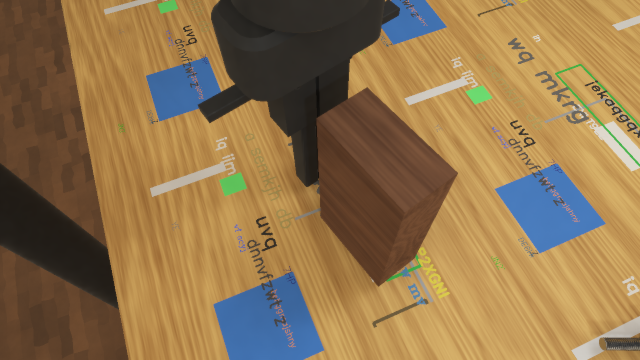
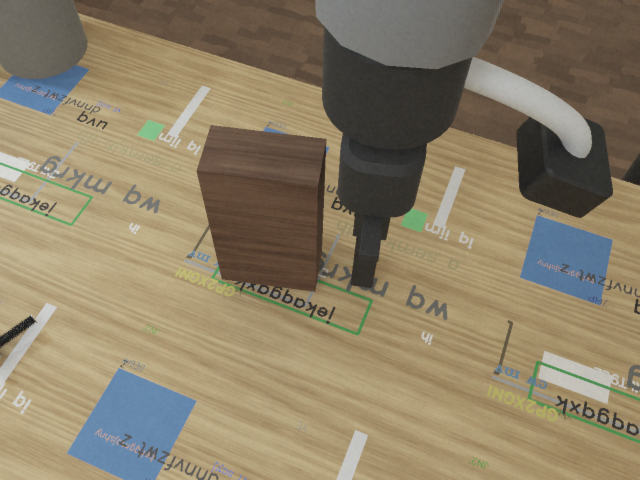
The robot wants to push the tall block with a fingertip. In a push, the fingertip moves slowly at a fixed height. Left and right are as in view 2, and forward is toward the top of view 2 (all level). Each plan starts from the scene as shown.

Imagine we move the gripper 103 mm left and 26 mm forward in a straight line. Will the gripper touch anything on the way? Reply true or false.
true

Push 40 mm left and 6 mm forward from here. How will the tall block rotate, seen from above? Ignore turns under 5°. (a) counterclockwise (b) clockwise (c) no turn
c

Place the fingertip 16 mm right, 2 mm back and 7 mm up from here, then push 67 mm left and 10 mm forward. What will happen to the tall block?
It slides along with almost no turn.

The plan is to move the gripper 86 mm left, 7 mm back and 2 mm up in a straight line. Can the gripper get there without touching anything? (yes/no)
no

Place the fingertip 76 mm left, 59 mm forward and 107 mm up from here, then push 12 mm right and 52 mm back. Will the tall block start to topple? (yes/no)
yes

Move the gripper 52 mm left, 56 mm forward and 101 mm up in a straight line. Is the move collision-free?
No.

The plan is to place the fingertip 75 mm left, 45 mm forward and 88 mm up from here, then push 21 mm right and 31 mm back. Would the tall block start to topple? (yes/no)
yes
